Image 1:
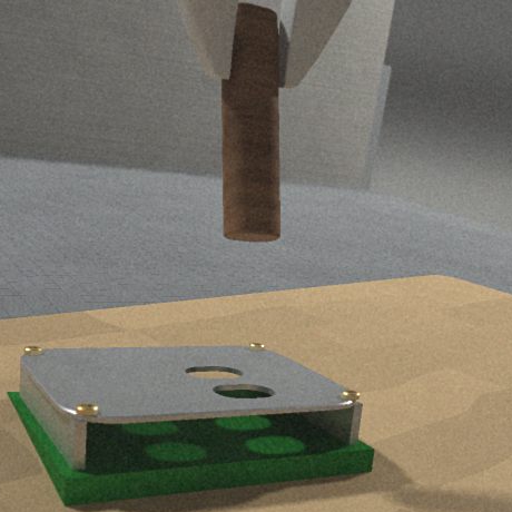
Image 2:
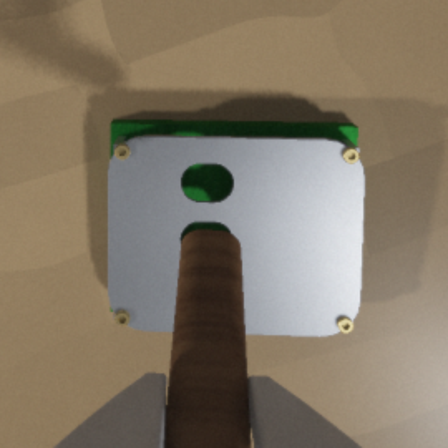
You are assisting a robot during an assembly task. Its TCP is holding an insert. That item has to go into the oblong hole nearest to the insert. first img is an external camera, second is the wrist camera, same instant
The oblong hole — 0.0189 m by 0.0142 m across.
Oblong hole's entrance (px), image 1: (244, 391)
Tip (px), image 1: (252, 237)
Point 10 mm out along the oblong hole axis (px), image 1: (247, 357)
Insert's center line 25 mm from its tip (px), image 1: (250, 148)
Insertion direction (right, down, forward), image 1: [-0.10, 0.96, 0.28]
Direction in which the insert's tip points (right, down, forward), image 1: [0.01, 1.00, 0.00]
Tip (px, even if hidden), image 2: (210, 246)
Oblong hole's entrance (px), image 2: (207, 183)
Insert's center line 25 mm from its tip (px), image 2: (209, 320)
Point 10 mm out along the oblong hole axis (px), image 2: (207, 192)
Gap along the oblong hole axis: 43.7 mm
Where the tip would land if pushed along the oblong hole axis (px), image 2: (207, 193)
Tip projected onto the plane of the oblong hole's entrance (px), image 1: (238, 387)

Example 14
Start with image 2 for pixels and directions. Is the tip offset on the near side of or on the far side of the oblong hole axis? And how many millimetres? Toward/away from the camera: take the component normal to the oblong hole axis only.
3.6 mm to the far side

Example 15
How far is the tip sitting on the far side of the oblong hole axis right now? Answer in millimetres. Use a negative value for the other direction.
3.6

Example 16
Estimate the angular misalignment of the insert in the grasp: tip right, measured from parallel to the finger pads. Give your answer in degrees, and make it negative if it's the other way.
3

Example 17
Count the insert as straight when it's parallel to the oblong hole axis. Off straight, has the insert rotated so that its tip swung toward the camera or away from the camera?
Toward the camera

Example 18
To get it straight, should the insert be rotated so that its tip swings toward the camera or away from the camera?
Away from the camera

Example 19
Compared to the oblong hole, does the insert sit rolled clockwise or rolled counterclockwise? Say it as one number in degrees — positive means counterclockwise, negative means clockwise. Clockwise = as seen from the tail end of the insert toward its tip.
0

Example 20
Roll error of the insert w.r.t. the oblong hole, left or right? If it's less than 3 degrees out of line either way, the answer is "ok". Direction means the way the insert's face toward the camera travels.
ok

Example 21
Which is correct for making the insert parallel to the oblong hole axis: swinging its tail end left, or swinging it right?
Right

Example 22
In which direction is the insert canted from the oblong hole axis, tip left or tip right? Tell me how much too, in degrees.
3 degrees right

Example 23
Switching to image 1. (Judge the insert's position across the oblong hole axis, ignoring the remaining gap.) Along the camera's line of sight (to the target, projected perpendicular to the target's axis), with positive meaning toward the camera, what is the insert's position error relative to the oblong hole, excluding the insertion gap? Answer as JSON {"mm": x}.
{"mm": -3.1}

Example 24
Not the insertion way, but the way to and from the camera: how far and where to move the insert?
3.1 mm closer to the camera

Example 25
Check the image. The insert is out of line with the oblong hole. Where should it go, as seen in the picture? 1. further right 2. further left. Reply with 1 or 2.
1

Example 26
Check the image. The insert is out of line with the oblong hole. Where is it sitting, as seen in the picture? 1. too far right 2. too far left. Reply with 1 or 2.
2
